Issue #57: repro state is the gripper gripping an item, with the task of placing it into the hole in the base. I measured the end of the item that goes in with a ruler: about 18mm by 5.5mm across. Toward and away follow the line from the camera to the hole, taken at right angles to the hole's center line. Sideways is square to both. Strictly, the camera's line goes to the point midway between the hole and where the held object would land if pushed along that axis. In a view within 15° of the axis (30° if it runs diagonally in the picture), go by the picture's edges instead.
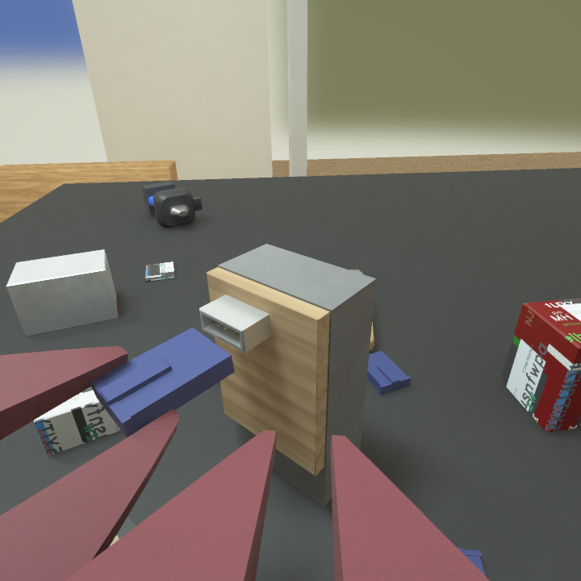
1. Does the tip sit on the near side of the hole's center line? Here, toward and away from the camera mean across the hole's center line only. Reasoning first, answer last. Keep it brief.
Tip at [213, 348], hole at [220, 330]
Gap along the axis ≈ 17.2 mm
Pushed straight in, it lands at [258, 320]
Its miss has a component of 37.5 px to the near side
Scale that way ≈ 1.79 px/mm
Offset = 37.5 / 1.79 = 20.9 mm
Answer: Yes
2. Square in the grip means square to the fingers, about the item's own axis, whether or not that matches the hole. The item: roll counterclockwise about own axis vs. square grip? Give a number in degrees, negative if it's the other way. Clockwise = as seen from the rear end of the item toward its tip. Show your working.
Across its tip, its midline runs from [211, 340] to [215, 356]
Square in the fingers, that would run from [214, 342] to [212, 353]
So it's rolled about 26° counterclockwise
Answer: 26
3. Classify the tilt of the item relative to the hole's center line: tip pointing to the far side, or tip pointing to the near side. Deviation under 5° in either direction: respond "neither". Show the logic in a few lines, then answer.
Tip at [213, 348]
20 mm back along its center line: [143, 389]
If it were straight, that would be at [147, 388]
The difference has a component of 4.4 px to the far side
At about 1.51 px/mm, that's 4.4 / 1.51 = 2.9 mm
Its rear end leans asin(2.9 / 20) = 8° that way, so its tip points to the near side
Answer: Near side
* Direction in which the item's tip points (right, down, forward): [0.72, -0.40, 0.56]
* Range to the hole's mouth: 13.9 cm
